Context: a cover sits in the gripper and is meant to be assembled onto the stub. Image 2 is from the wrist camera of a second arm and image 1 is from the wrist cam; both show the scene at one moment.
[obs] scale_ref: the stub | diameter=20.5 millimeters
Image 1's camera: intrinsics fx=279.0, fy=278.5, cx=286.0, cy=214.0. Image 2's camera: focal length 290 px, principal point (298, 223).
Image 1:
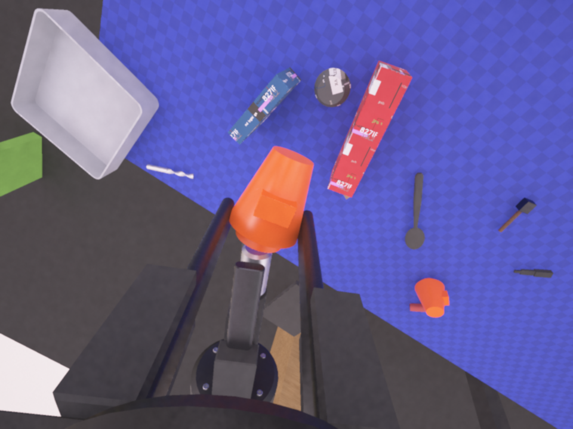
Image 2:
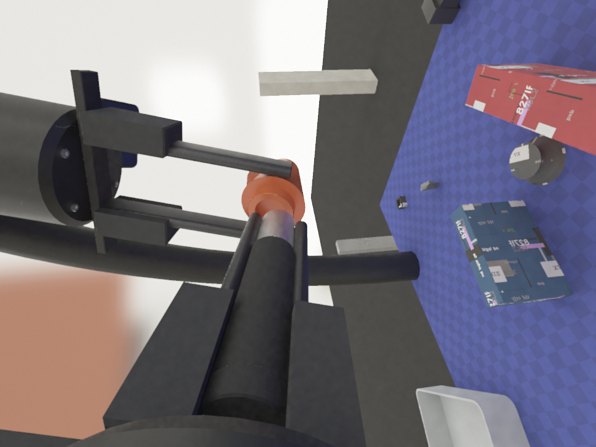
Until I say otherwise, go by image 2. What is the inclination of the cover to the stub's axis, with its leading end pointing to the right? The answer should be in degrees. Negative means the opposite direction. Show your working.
Leading end at (270, 212)
30 mm back along its center line: (278, 188)
If it were straight, that would be at (275, 196)
The difference has a component of 2.2 px to the right
At about 1.34 px/mm, that's 2.2 / 1.34 = 1.6 mm
Its tail end leans asin(1.6 / 30) = 3° that way, so its leading end points to the left
Answer: -3

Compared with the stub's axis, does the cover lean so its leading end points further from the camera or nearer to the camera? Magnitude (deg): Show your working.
Leading end at (270, 212)
30 mm back along its center line: (278, 188)
If it were straight, that would be at (275, 196)
The difference has a component of 8.3 px nearer to the camera
At about 1.25 px/mm, that's 8.3 / 1.25 = 6.6 mm
Its tail end leans asin(6.6 / 30) = 13° that way, so its leading end points further from the camera
Answer: 13° further

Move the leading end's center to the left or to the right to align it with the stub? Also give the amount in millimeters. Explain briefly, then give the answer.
Leading end at (270, 212), stub at (278, 222)
Gap along the axis ≈ 12.1 mm
Pushed straight on, it lands at (268, 221)
Its miss has a component of 10.2 px to the left
Scale that way ≈ 1.61 px/mm
Offset = 10.2 / 1.61 = 6.3 mm
Answer: 6.3 mm right
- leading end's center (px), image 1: (258, 238)
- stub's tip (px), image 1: (257, 248)
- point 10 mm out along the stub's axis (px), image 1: (259, 235)
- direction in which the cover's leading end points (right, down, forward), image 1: [-0.38, 0.85, 0.37]
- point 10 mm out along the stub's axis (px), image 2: (279, 215)
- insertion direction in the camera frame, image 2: [-0.02, 0.45, -0.89]
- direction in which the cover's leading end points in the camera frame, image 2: [-0.13, 0.62, -0.77]
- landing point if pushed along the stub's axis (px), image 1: (256, 253)

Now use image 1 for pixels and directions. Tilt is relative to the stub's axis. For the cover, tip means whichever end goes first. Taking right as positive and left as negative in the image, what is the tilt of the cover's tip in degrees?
-13°

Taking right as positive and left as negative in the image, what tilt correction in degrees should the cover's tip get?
13°
